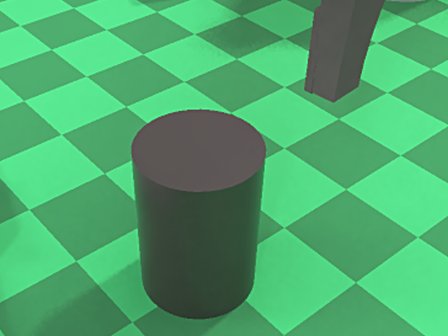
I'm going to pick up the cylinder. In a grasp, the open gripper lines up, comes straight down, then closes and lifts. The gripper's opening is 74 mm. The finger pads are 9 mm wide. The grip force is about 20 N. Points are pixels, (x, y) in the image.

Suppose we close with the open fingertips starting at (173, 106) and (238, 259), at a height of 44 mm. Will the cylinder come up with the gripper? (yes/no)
yes
